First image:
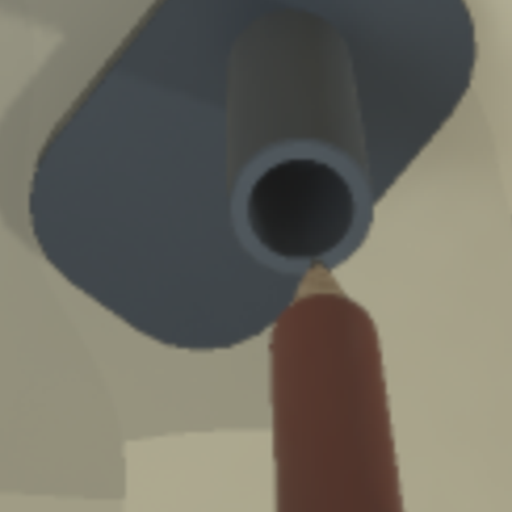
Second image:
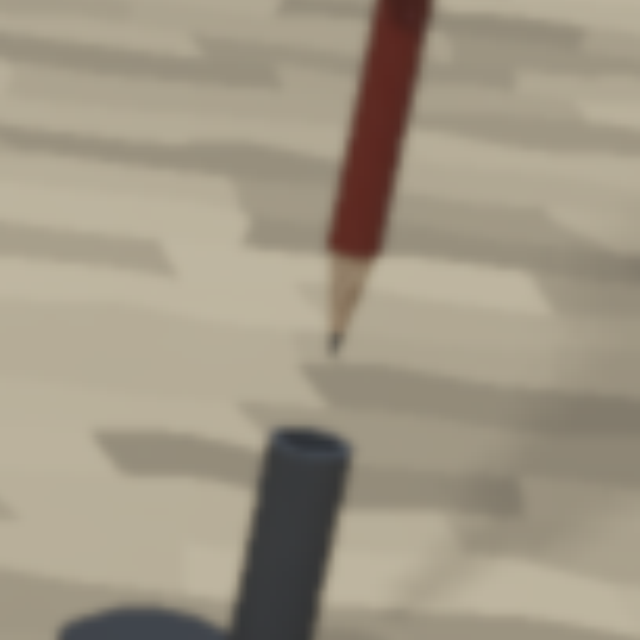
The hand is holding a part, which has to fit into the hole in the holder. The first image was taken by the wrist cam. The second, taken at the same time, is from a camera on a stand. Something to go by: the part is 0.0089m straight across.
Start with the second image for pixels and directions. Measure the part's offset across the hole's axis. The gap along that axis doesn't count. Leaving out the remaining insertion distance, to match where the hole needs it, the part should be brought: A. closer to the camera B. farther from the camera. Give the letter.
B
